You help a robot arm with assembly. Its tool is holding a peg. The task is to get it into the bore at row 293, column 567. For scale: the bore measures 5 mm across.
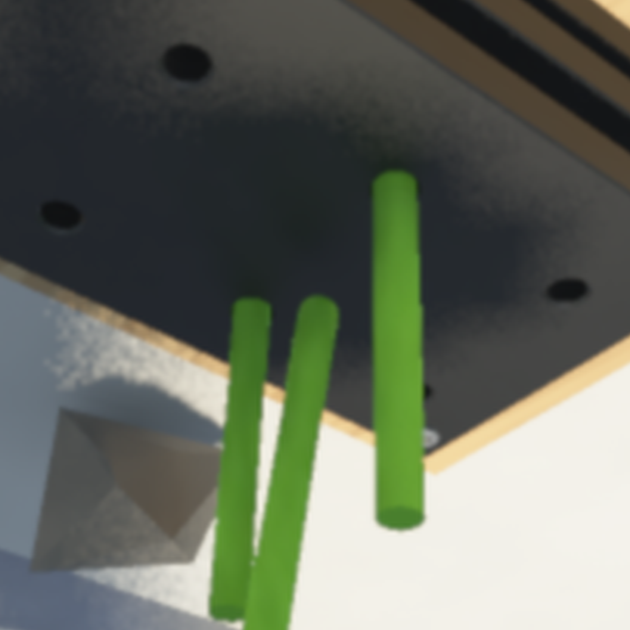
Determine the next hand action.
Tilt the peg's rear end 5° to the right and 2° away from the viewer, pivoting on its tip. Move the peg 30 mm to the right and 7 mm away from the viewer. Then push it straight in.
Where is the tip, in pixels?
(320, 301)
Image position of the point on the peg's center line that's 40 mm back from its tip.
(272, 590)
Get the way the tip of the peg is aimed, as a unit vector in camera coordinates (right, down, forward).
[0.17, -0.80, 0.58]
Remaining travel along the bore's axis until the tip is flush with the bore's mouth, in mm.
4 mm
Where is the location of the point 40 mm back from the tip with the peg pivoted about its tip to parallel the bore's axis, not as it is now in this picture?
(310, 599)
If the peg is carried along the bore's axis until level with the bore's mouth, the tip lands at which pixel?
(321, 273)
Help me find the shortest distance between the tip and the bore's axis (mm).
31 mm
